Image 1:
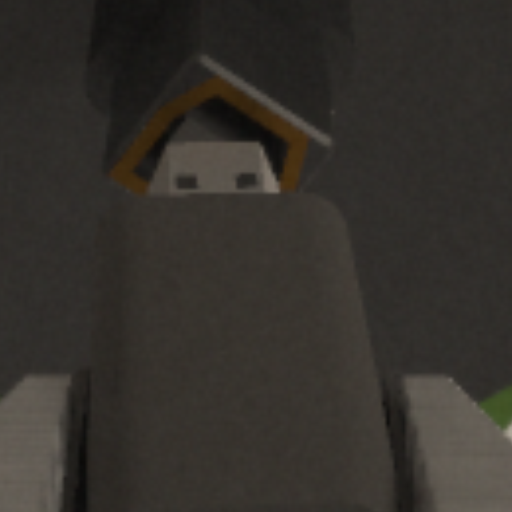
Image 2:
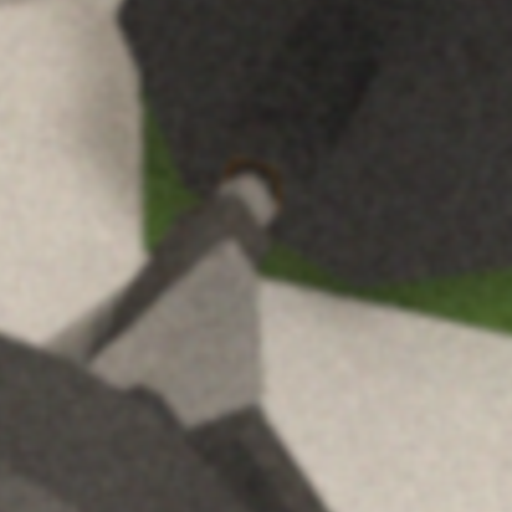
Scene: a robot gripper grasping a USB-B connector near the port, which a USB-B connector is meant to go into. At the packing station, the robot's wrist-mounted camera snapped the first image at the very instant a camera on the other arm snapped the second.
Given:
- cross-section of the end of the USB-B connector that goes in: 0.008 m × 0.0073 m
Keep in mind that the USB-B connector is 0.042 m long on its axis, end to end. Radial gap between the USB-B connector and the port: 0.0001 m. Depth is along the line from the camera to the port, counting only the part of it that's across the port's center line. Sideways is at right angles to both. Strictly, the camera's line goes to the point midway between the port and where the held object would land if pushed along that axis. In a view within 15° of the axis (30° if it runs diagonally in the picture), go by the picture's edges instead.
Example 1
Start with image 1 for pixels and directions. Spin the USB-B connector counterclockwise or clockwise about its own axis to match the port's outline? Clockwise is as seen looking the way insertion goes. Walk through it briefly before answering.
Across its tip, its midline runs from (148, 196) to (277, 193)
Matched to the port, that would run from (160, 161) to (265, 229)
So it's rolled about 36° counterclockwise
Answer: clockwise
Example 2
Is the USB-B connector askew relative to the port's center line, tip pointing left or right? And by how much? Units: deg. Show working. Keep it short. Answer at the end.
Tip at (213, 195)
30 mm back along its center line: (235, 471)
If it were straight, that would be at (207, 494)
The difference has a component of 27.6 px right
At about 20.32 px/mm, that's 27.6 / 20.32 = 1.4 mm
Its tail end leans asin(1.4 / 30) = 3° that way, so its tip points left
Answer: left, 3°
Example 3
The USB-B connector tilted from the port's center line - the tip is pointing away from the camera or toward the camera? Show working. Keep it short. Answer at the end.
If it were straight, the USB-B connector would be seen about 28° from end-on
It's seen about 26° from end-on
Its tail end leans 28 - 26 = 2° toward the camera, so its tip points away from the camera
Answer: away
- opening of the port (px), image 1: (218, 162)
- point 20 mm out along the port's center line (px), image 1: (216, 336)
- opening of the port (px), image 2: (252, 184)
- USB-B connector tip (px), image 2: (246, 197)
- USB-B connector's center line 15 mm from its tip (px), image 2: (218, 240)
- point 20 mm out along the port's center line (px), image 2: (213, 247)
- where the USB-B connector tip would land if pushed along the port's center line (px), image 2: (253, 187)
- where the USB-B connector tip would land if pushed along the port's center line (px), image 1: (213, 169)
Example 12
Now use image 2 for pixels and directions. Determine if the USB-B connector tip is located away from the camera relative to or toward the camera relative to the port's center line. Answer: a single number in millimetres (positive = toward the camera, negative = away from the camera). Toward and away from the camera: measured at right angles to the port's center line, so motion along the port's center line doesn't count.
-0.5
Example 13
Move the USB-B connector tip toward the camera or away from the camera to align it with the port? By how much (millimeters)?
toward, 0.5 mm
